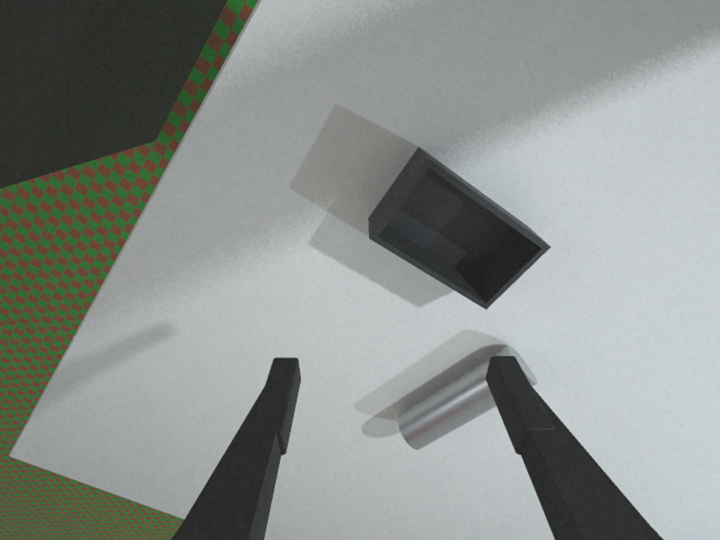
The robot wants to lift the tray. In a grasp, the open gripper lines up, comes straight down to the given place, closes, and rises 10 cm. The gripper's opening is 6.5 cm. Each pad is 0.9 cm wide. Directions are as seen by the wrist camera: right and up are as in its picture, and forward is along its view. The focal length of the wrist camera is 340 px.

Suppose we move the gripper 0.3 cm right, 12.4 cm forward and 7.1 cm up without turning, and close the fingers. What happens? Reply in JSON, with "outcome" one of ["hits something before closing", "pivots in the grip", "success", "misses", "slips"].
{"outcome": "success"}

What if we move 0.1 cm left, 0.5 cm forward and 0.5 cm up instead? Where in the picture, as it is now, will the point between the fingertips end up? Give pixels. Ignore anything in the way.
(388, 349)

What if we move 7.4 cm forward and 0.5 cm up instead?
(380, 320)

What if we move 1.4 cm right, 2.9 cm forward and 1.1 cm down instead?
(420, 373)
